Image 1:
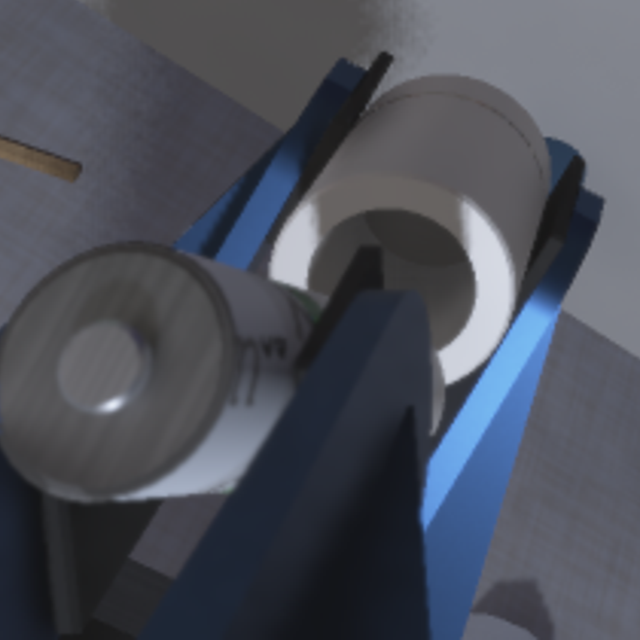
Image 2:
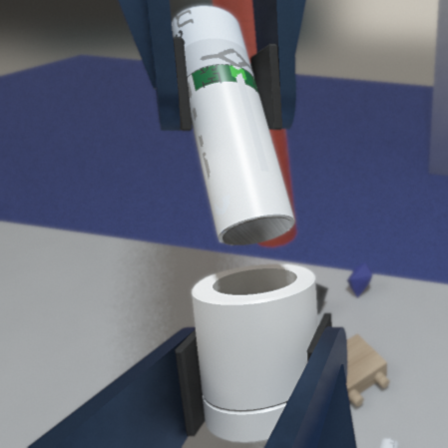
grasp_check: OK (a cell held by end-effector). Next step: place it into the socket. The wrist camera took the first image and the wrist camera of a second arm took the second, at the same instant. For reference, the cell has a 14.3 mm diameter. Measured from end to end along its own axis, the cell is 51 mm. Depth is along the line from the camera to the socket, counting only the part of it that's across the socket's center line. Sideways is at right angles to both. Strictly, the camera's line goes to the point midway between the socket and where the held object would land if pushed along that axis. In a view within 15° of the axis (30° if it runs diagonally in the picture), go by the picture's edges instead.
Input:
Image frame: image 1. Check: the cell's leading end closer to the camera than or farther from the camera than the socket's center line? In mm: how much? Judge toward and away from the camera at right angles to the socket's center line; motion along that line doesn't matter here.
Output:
4.4 mm farther
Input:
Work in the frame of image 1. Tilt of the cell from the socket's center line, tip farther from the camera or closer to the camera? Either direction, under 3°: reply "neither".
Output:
Farther
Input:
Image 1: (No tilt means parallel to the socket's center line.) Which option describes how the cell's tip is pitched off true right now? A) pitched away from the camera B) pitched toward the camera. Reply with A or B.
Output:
A
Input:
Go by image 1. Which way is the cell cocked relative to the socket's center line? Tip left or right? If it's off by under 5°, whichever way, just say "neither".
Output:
Right
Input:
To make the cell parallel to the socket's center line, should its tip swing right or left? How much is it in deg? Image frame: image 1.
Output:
17° left
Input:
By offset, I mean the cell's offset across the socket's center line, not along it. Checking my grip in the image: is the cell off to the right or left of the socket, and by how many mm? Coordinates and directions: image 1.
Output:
Right, 2.3 mm
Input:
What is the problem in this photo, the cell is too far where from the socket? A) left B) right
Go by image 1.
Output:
B
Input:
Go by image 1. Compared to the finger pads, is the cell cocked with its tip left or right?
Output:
Right
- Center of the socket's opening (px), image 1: [391, 286]
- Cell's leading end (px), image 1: [367, 396]
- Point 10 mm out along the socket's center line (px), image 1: [366, 339]
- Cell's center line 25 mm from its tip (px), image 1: [267, 384]
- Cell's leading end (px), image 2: [258, 232]
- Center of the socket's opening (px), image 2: [256, 280]
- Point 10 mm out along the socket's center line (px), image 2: [252, 233]
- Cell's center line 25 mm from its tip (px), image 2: [230, 123]
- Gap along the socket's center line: 11.3 mm
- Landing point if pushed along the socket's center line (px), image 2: [262, 287]
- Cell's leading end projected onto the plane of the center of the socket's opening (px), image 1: [396, 332]
